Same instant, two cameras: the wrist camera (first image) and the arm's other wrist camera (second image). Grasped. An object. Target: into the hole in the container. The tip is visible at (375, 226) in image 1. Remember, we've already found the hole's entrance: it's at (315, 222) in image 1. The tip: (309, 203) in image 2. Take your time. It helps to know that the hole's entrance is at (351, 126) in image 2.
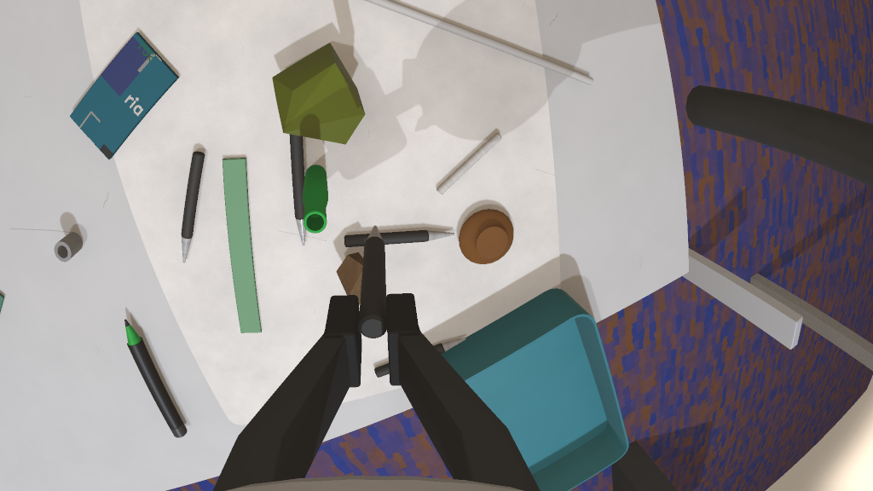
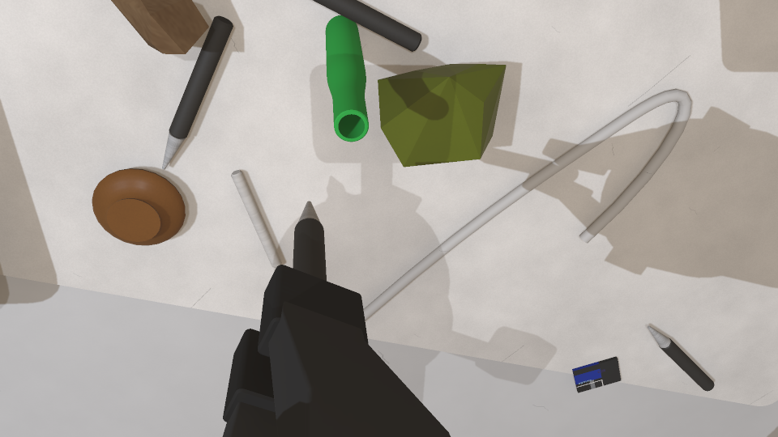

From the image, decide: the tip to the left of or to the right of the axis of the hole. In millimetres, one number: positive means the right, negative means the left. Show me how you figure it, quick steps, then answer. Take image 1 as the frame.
Tip at (375, 226), hole at (315, 222)
Gap along the axis ≈ 7.6 mm
Pushed straight in, it lands at (373, 222)
Its miss has a component of 57.4 px to the right
Scale that way ≈ 1.98 px/mm
Offset = 57.4 / 1.98 = 29.0 mm
So: 29.0
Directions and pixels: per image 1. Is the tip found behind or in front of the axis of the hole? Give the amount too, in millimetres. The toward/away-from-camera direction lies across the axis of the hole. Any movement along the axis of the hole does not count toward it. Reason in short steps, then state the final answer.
Image 1: tip at (375, 226), hole at (315, 222)
Image 2: tip at (309, 203), hole at (351, 126)
Let g be the gap along the axis, d the offset away from image 1's camera, and s the offset to the right in image 1
s ≈ 29.0 mm
In image 1 it looks 2.1 mm out along the axis: 0.32 g + 0.93 d - 0.19 s = 2.1
In image 2 it looks 24.9 mm out along the axis: 0.42 g - 0.38 d + 0.83 s = 24.9
Solving: g = 7.2 mm, d = 5.7 mm
So: 5.7 mm behind
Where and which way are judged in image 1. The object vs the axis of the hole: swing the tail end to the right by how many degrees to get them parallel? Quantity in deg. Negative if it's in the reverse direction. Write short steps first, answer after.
Tip at (375, 226)
50 mm back along its center line: (373, 275)
If it were straight, that would be at (391, 268)
The difference has a component of 18.1 px to the left
At about 2.55 px/mm, that's 18.1 / 2.55 = 7.1 mm
Its tail end leans asin(7.1 / 50) = 8° that way, so its tip points to the right
So: 8
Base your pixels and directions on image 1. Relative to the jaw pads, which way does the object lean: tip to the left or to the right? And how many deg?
0 deg
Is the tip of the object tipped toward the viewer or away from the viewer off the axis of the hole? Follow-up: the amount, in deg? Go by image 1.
2 deg toward
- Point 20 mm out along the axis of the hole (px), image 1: (315, 236)
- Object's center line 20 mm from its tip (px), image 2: (309, 227)
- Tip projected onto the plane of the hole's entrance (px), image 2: (309, 192)
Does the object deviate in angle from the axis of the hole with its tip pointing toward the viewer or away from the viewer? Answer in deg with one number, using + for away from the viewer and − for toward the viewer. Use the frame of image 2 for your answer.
8
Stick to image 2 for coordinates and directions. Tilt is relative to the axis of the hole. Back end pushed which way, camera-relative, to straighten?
Away from the camera.
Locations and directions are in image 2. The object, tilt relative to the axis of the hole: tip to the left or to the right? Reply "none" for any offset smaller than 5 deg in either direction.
none
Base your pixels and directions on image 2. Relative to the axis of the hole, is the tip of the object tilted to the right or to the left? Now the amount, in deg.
1 deg left
